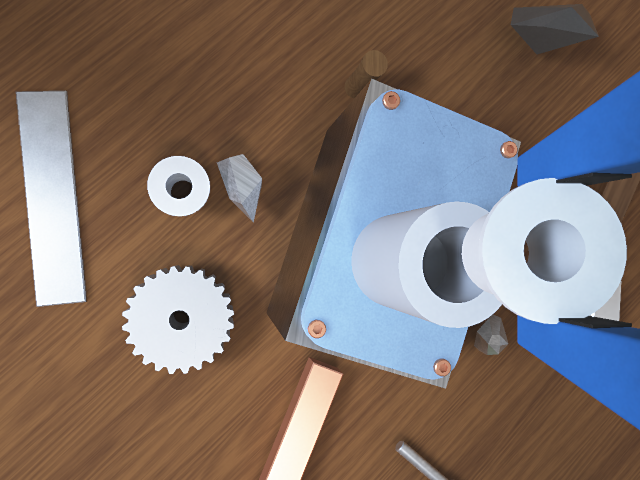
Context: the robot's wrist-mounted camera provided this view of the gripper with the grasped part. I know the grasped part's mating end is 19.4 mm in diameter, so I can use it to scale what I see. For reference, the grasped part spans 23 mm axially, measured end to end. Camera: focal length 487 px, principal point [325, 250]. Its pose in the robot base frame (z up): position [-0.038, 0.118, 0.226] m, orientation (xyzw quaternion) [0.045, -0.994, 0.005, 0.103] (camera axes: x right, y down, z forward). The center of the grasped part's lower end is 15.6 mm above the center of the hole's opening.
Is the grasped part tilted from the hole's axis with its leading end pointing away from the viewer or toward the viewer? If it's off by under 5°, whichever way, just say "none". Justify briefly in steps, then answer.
Leading end at [504, 253]
20 mm back along its center line: [546, 251]
If it were straight, that would be at [564, 253]
The difference has a component of 17.1 px toward the viewer
At about 4.76 px/mm, that's 17.1 / 4.76 = 3.6 mm
Its back end leans asin(3.6 / 20) = 10° that way, so its leading end points away from the viewer
Answer: Away
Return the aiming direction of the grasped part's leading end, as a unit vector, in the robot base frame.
[-0.18, 0.01, -0.98]
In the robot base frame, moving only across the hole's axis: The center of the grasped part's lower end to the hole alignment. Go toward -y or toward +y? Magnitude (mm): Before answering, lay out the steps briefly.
Move toward the bottom of the picture ≈ 3.2 mm, along [-0.06, 1.00, 0.00]
Move away from the viewer ≈ -3.2 mm, along [-1.00, -0.06, 0.00]
y: 3.2 × 1.0 + -3.2 × -0.06 = 3.4 mm
Answer: +y, 3.4 mm
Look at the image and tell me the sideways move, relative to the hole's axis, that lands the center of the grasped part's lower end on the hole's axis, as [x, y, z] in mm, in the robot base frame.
[3.0, 3.3, 0.0]
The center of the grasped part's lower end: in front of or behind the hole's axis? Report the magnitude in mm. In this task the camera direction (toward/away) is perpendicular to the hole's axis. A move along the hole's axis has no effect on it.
Behind, 3.2 mm
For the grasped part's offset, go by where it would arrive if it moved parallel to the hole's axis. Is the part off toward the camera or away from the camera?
away from the camera
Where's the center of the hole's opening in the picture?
[458, 264]
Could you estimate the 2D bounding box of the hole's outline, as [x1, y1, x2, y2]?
[422, 226, 493, 302]
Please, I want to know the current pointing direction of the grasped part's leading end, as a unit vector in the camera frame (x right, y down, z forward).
[-0.03, 0.02, 1.00]
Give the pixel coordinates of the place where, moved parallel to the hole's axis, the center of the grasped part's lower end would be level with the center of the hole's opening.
[470, 252]
